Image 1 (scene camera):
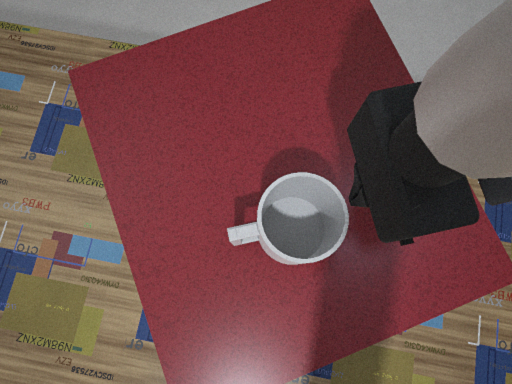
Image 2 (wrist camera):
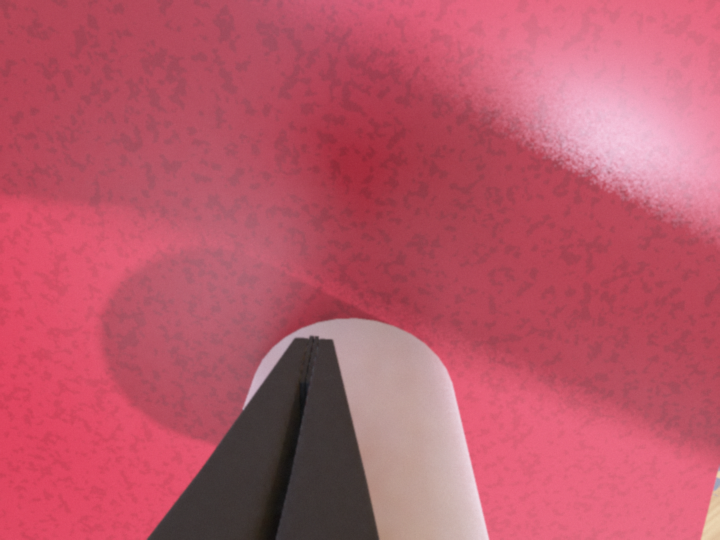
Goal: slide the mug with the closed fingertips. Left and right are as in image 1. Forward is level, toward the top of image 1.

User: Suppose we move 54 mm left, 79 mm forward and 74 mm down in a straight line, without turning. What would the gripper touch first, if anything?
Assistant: The mug
